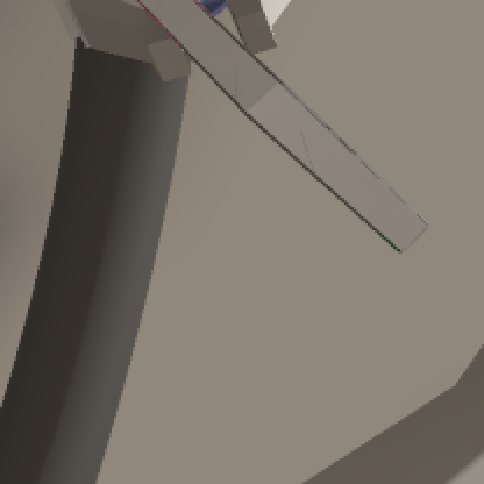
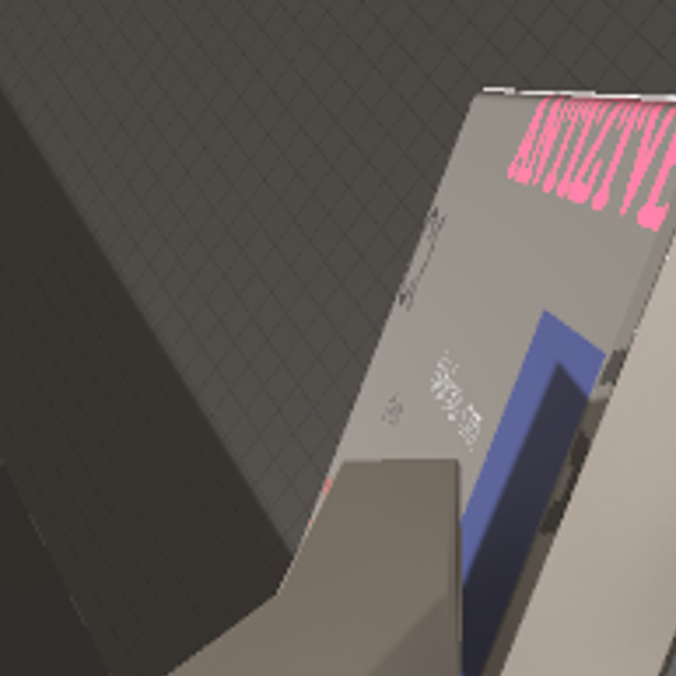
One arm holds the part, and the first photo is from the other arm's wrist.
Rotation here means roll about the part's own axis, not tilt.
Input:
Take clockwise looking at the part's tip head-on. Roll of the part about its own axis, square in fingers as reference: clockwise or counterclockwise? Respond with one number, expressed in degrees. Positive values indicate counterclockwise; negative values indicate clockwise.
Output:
+22
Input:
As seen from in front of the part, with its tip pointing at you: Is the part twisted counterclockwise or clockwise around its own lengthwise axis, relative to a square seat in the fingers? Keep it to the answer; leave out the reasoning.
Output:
counterclockwise
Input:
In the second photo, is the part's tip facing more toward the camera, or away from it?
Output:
away
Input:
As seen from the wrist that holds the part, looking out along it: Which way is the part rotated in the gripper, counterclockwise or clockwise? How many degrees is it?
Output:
22° clockwise
